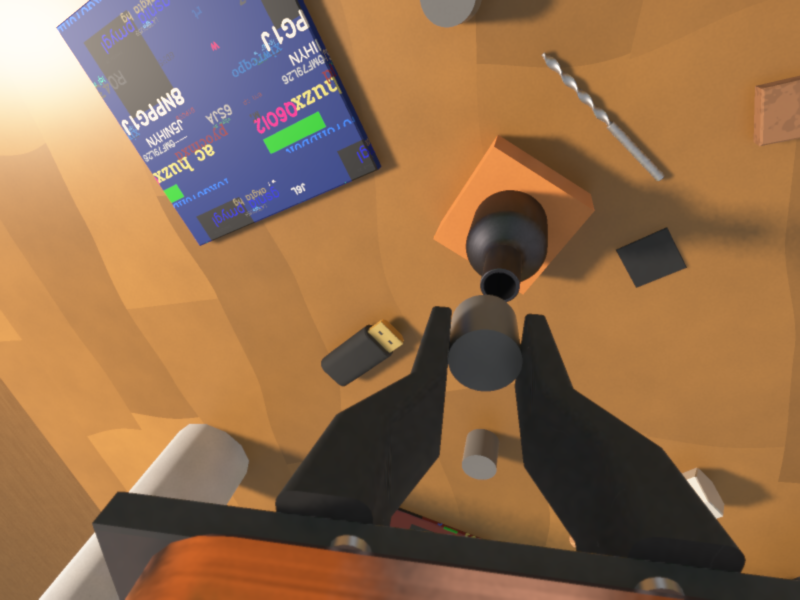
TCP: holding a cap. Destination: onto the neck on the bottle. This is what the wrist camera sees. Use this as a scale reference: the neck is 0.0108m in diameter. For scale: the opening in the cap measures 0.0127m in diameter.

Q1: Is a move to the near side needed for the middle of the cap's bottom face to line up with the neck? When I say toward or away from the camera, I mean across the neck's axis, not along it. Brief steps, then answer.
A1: Leading end at x=483, y=323, neck at x=499, y=286
Gap along the axis ≈ 15.8 mm
Pushed straight on, it lands at x=489, y=292
Its miss has a component of 7.3 px to the far side
Scale that way ≈ 3.17 px/mm
Offset = 7.3 / 3.17 = 2.3 mm
So: yes
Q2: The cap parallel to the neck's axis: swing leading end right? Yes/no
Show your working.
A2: Leading end at x=483, y=323
10 mm back along its center line: x=484, y=344
If it were straight, that would be at x=479, y=346
The difference has a component of 4.4 px right
At about 4.34 px/mm, that's 4.4 / 4.34 = 1.0 mm
Its rear end leans asin(1.0 / 10) = 6° that way, so its leading end points left
So: yes
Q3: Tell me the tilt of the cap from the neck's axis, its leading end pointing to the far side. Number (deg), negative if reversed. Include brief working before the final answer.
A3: Leading end at x=483, y=323
10 mm back along its center line: x=484, y=344
If it were straight, that would be at x=479, y=346
The difference has a component of 2.9 px to the near side
At about 3.47 px/mm, that's 2.9 / 3.47 = 0.8 mm
Its rear end leans asin(0.8 / 10) = 5° that way, so its leading end points to the far side
So: 5
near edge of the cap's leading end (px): x=488, y=294
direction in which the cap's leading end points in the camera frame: [0.14, -0.44, 0.89]
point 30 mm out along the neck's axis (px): x=489, y=350
